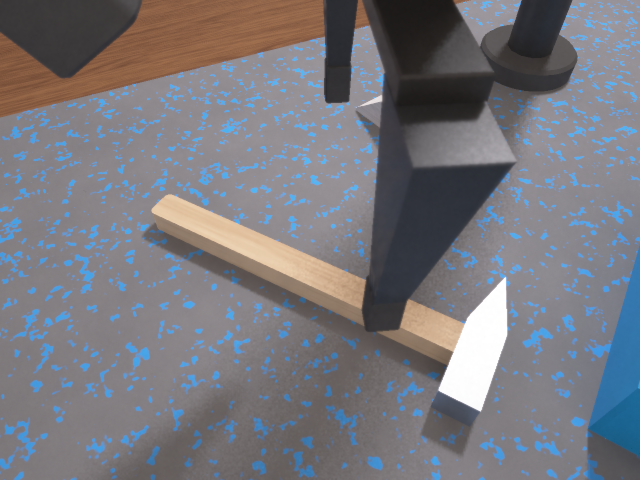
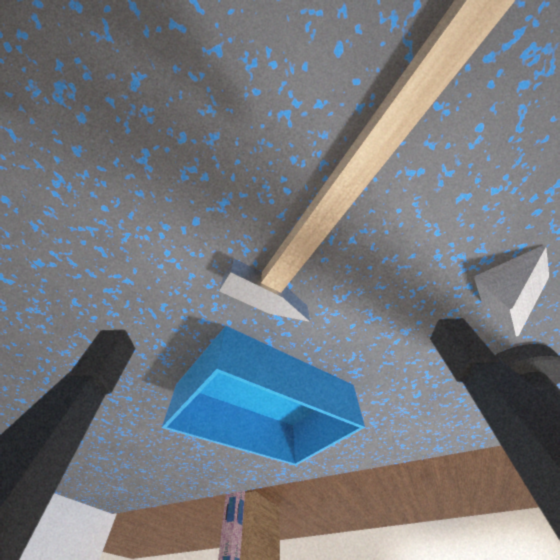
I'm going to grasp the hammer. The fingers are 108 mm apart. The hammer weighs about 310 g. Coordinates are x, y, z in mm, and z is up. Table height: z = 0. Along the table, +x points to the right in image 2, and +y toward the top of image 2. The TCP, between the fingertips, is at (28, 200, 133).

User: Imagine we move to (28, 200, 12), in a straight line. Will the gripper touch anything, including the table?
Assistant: No.
